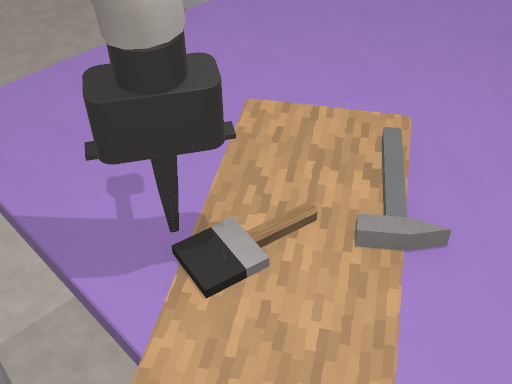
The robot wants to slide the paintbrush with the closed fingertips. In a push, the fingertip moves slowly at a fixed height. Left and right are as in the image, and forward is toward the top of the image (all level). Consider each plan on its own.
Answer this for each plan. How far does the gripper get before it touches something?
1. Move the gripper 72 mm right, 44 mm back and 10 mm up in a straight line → About 19 mm
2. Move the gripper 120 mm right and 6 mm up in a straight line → About 30 mm
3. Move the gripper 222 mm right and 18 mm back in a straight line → About 27 mm
